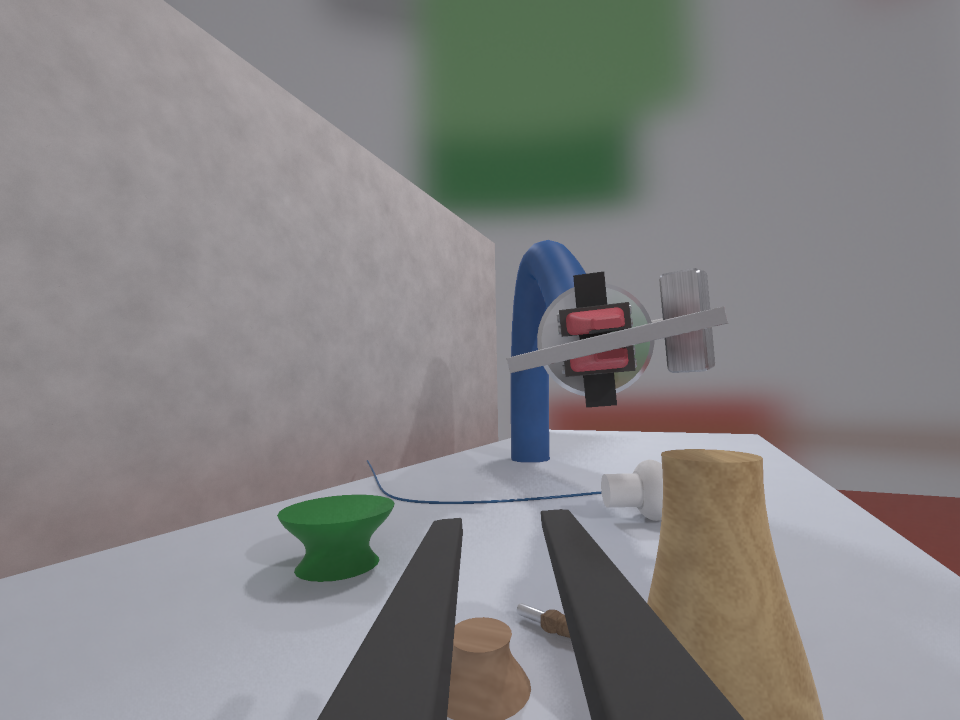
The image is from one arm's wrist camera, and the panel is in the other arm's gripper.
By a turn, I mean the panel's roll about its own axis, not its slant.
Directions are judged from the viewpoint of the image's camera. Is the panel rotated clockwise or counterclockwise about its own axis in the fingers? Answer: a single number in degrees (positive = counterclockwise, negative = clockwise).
7.6
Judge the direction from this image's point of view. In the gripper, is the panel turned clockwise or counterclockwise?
Counterclockwise
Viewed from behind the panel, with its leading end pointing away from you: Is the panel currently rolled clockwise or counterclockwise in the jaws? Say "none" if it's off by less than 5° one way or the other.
Clockwise
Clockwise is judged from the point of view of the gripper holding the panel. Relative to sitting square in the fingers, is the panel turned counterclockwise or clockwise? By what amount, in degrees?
7.6° clockwise
